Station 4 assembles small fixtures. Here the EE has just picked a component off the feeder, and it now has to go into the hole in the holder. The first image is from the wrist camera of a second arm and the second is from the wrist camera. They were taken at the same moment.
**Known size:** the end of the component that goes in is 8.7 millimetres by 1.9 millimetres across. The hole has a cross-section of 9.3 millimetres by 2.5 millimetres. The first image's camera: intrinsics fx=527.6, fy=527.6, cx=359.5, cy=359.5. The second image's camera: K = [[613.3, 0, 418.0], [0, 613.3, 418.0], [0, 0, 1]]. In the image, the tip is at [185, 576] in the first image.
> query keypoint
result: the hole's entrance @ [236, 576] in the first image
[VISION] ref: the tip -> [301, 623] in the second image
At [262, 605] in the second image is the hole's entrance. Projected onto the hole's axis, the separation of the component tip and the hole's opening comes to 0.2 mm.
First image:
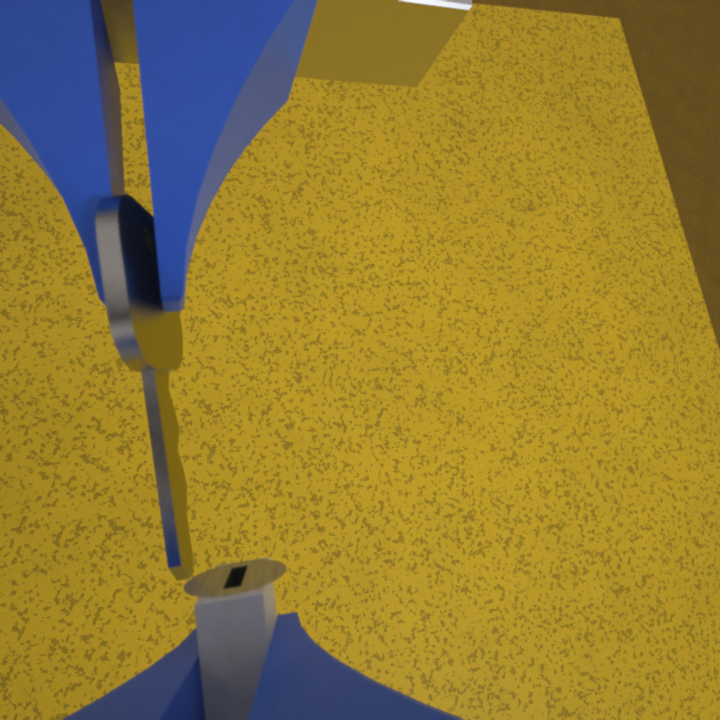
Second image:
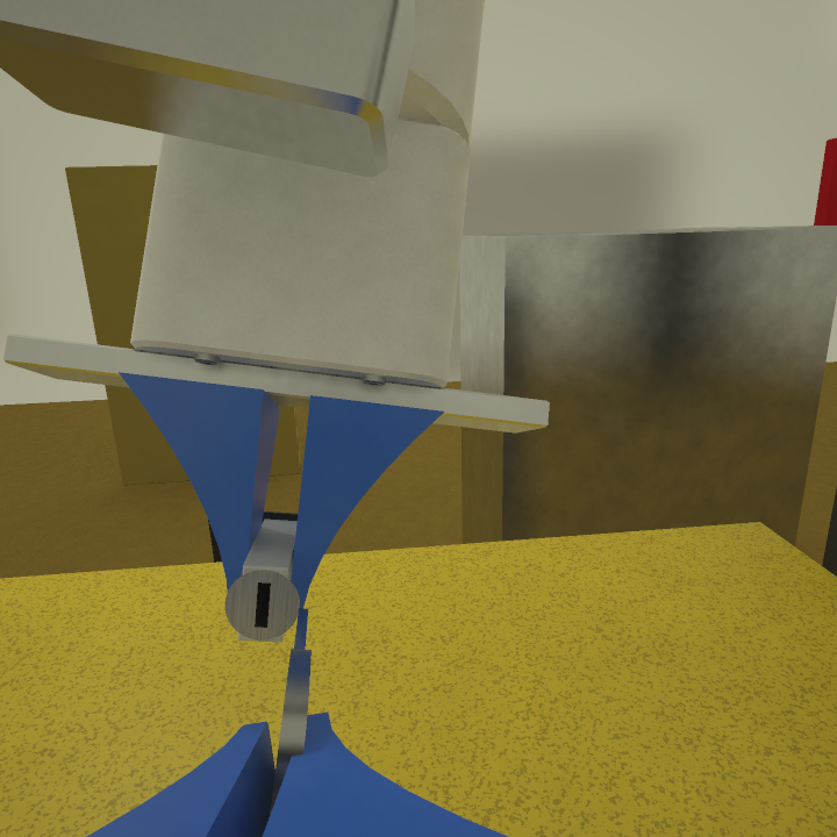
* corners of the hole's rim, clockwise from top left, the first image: [231, 568], [248, 565], [241, 586], [222, 589]
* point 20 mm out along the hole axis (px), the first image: [221, 439]
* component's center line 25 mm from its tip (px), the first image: [162, 411]
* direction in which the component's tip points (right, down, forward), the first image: [0.15, 0.99, -0.02]
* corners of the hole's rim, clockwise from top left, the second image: [258, 582], [270, 583], [267, 627], [254, 627]
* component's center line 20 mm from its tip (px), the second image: [296, 673]
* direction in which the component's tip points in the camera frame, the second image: [-0.15, -0.09, 0.98]
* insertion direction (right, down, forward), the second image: [-0.11, -0.13, 0.99]
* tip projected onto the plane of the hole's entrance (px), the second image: [301, 622]
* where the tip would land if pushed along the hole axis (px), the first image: [185, 577]
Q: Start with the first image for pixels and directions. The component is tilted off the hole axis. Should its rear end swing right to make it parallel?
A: yes
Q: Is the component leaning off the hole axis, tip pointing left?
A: no
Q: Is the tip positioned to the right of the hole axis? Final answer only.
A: no
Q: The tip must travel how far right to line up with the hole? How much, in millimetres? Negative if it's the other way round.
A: 7
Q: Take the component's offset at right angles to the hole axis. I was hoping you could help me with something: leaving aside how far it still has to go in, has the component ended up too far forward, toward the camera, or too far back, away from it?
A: back
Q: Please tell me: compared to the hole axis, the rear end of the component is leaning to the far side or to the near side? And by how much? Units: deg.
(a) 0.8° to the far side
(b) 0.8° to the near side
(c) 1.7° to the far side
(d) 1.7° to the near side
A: d
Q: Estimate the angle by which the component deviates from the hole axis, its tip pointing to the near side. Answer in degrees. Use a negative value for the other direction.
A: -1.7
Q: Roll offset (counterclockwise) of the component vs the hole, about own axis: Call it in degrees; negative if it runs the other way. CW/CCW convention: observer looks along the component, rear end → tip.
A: -2.3
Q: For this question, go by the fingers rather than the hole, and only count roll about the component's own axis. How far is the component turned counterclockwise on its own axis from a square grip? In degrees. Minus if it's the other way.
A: -13.9
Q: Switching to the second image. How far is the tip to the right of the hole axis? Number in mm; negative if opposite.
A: 8
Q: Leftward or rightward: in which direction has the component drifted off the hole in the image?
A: Rightward
